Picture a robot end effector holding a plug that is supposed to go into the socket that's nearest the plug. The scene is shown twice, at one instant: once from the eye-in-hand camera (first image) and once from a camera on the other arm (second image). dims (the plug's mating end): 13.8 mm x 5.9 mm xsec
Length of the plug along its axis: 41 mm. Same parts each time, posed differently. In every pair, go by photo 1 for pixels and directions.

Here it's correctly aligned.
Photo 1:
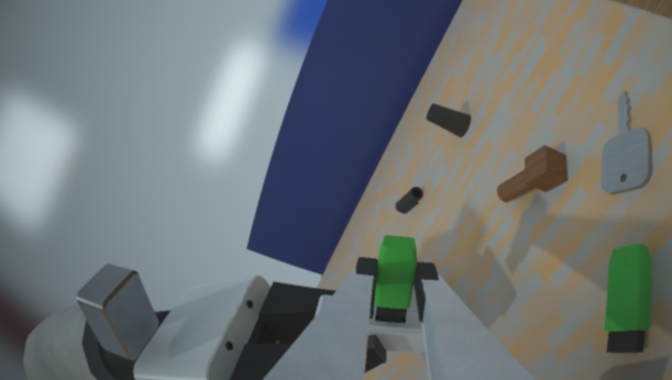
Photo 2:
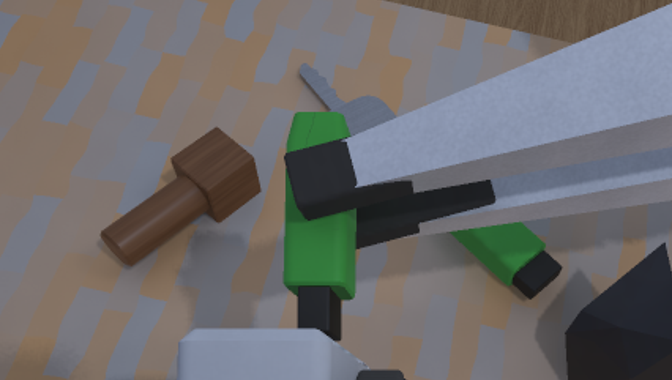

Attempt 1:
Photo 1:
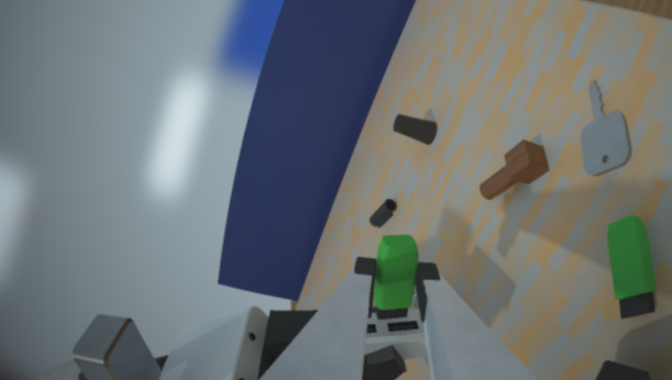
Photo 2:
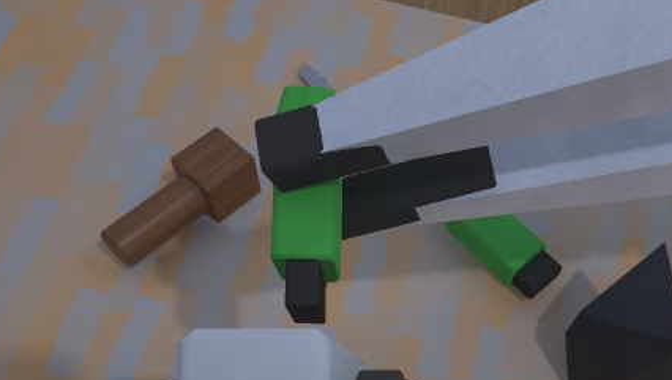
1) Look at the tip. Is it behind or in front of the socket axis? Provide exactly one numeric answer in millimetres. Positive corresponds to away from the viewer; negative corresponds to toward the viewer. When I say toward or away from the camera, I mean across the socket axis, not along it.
1

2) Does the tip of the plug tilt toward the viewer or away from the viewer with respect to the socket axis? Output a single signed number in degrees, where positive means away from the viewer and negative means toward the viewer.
-1

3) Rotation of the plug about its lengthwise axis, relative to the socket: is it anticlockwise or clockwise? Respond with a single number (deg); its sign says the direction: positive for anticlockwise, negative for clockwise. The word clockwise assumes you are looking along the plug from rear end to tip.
6

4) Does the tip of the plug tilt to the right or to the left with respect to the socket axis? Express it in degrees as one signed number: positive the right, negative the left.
-4

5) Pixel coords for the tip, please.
(391, 315)

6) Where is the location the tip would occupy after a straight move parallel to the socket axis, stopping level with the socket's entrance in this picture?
(391, 324)

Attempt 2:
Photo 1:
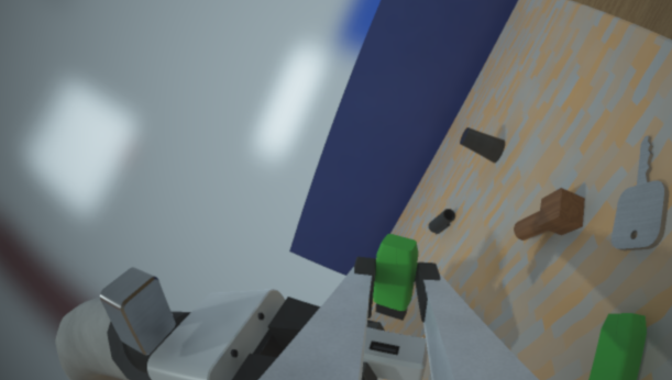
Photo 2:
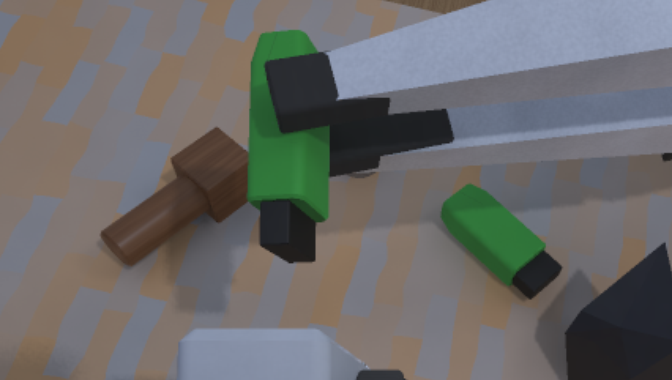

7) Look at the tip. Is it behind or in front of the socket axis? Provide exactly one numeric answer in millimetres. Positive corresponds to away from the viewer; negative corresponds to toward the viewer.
6

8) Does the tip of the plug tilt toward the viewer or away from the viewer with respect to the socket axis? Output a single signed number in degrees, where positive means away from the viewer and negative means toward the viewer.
0

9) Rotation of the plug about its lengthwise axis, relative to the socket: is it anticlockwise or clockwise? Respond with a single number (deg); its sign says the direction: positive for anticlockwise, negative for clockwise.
-9

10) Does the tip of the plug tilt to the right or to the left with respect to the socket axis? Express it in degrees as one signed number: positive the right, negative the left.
0

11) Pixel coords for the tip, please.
(391, 312)

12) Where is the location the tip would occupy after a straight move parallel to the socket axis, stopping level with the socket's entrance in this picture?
(387, 338)

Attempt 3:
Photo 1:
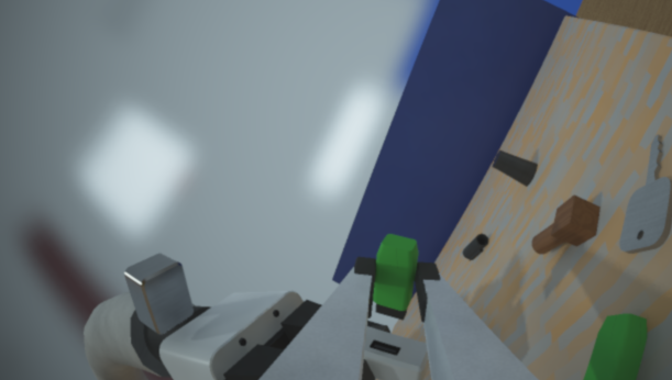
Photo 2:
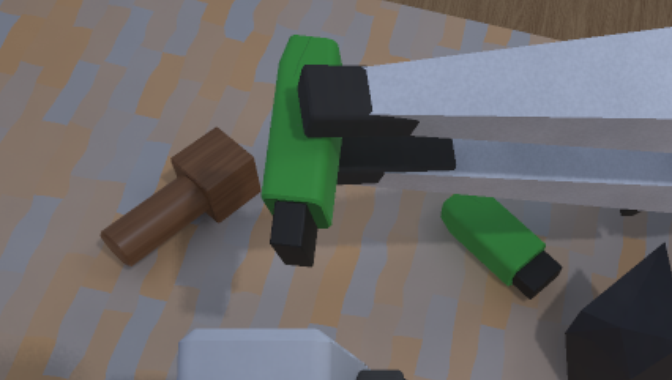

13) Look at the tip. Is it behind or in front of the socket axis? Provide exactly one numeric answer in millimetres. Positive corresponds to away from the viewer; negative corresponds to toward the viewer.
5

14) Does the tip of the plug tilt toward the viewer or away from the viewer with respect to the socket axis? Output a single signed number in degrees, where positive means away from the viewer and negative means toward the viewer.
6

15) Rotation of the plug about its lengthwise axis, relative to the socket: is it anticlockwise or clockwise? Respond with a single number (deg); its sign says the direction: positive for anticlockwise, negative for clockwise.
2

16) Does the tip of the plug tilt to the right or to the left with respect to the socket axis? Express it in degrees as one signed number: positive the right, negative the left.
-1

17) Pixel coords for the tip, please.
(391, 312)

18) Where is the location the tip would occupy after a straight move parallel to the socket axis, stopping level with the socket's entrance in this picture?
(388, 340)
